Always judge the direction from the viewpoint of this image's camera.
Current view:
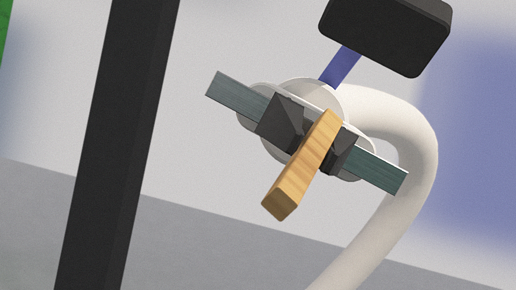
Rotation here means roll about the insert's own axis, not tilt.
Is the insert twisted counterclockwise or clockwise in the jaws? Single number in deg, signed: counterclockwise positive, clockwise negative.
-13.6
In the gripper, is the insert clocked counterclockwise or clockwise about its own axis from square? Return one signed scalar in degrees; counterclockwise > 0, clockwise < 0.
-13.6
